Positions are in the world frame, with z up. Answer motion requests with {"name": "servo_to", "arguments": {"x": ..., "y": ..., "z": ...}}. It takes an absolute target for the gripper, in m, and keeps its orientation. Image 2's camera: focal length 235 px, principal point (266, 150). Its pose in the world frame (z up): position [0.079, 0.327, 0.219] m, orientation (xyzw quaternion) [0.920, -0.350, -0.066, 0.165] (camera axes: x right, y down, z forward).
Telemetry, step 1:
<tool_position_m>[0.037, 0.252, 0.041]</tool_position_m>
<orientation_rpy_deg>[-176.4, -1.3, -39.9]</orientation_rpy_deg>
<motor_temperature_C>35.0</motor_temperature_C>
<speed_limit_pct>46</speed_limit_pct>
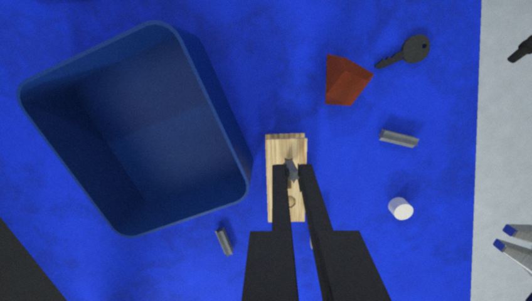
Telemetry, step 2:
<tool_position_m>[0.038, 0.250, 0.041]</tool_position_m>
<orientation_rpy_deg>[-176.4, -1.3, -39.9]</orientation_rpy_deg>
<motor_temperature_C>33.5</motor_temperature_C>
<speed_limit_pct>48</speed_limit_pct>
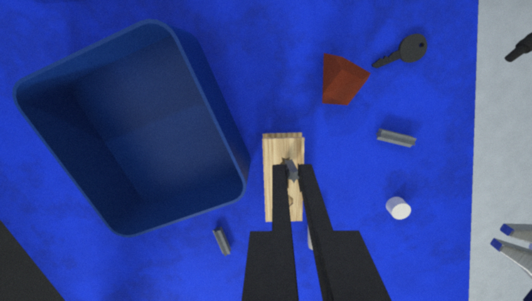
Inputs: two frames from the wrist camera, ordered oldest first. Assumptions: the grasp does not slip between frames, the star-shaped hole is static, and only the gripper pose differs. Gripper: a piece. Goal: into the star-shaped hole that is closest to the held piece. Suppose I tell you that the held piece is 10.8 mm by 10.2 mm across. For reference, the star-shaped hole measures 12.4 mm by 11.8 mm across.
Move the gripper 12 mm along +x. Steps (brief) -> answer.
Now at [0.038, 0.250, 0.041]
Move by [0.012, 0.000, 0.000]
x: 0.038 + 0.012 = 0.050
y: 0.250 + 0.000 = 0.250
z: 0.041 + 0.000 = 0.041
Final answer: {"name": "servo_to", "arguments": {"x": 0.050, "y": 0.250, "z": 0.041}}
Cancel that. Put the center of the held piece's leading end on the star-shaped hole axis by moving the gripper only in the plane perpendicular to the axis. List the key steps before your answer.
Now at [0.038, 0.250, 0.041]
Move by [-0.001, 0.001, 0.000]
x: 0.038 - 0.001 = 0.037
y: 0.250 + 0.001 = 0.251
z: 0.041 + 0.000 = 0.041
Final answer: {"name": "servo_to", "arguments": {"x": 0.037, "y": 0.251, "z": 0.041}}
